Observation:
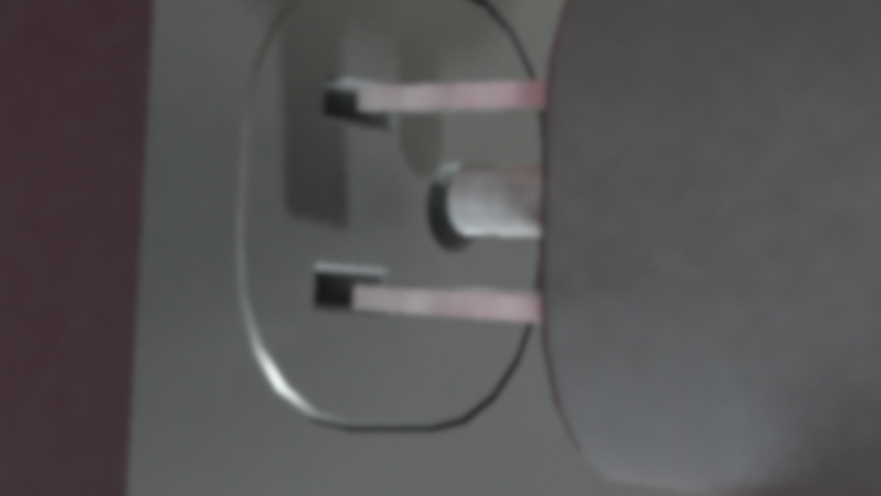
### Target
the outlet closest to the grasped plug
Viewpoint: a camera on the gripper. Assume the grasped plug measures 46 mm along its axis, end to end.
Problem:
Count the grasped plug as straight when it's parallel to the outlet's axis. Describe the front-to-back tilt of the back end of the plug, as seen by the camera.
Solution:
Leaning away from the camera
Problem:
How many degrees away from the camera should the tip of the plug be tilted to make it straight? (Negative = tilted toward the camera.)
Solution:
7°
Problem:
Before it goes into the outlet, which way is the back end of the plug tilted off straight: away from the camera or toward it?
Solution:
The back end is tilted 7° away from the camera.
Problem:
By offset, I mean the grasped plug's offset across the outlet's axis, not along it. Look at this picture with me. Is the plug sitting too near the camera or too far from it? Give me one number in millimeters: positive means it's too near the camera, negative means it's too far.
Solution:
+3.4 mm
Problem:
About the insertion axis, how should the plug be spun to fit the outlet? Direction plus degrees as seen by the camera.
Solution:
CW 4°
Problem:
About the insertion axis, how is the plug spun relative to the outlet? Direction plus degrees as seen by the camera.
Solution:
CCW 4°
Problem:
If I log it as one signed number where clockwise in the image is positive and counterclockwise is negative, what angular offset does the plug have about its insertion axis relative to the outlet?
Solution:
-4°
